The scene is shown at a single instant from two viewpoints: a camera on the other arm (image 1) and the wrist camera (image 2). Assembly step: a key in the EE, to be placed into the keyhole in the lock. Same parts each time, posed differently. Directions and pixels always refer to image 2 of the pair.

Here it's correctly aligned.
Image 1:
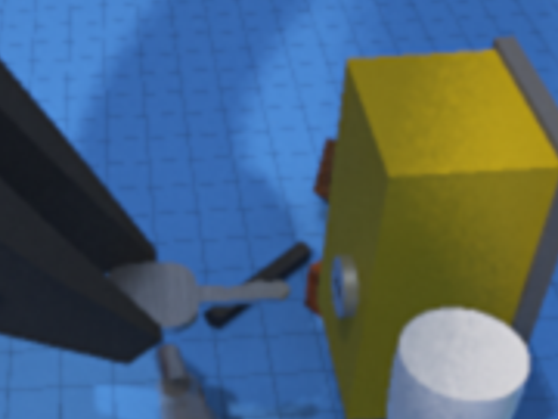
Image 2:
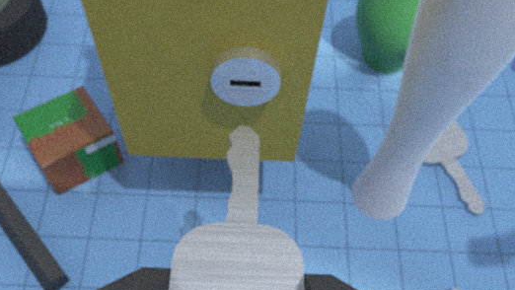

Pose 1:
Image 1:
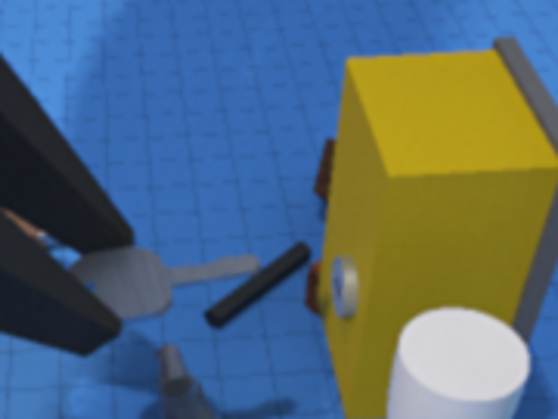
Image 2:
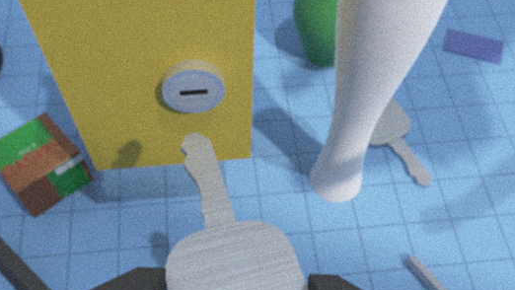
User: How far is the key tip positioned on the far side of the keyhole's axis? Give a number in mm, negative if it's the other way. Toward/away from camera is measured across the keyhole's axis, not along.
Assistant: -10.6
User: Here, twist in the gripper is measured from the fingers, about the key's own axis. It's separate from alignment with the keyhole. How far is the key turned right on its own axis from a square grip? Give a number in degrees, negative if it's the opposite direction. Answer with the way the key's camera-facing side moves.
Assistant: 0
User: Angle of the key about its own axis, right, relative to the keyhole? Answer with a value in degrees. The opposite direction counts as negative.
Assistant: 1
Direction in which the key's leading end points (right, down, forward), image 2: [-0.28, -0.84, 0.46]
